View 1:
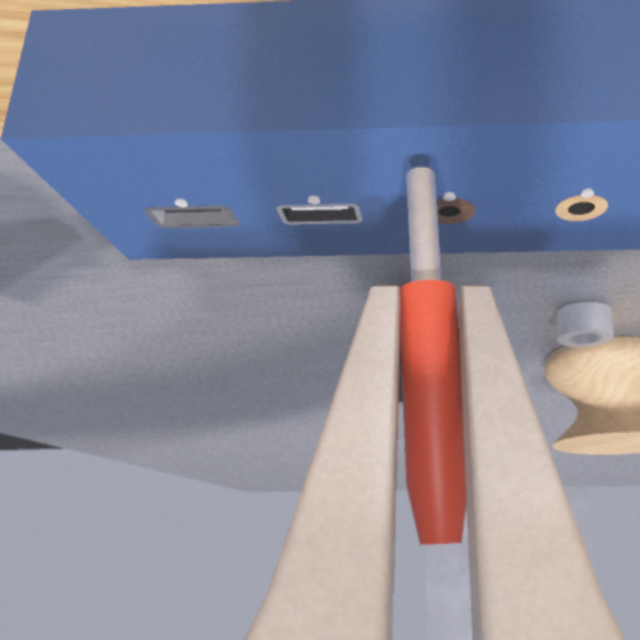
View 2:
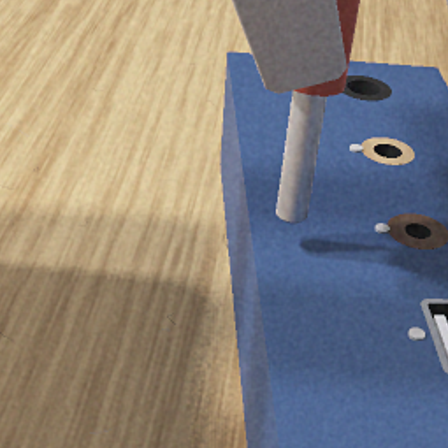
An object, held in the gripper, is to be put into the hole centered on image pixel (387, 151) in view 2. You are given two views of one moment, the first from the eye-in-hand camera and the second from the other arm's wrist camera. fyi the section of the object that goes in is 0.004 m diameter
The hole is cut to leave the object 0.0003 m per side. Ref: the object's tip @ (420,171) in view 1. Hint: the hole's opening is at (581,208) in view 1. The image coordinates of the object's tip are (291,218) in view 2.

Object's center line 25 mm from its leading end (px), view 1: (429,341)
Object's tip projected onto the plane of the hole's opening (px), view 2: (287,244)
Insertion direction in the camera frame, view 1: [0.00, -0.95, 0.32]
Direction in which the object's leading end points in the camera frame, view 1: [-0.05, -0.96, 0.29]
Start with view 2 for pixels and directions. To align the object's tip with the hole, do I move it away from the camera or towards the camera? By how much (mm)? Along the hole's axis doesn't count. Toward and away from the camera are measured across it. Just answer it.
29.7 mm away
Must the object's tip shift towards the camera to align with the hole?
No
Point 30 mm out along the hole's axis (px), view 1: (596,382)
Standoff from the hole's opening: 4.0 mm
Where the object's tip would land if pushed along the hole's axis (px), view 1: (420,146)
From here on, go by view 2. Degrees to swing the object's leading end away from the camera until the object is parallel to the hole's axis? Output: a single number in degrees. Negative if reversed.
3
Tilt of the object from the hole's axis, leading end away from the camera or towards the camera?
Towards
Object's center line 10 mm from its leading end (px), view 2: (302,145)
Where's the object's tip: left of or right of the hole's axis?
Left
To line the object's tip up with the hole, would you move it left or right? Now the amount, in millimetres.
11.8 mm right
